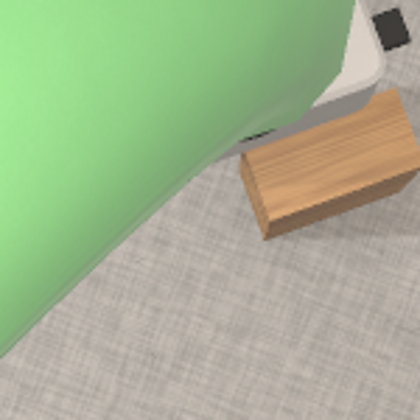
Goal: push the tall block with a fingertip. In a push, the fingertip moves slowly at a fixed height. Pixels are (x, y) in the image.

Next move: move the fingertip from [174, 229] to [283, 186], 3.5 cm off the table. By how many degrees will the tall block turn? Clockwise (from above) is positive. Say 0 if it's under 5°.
0
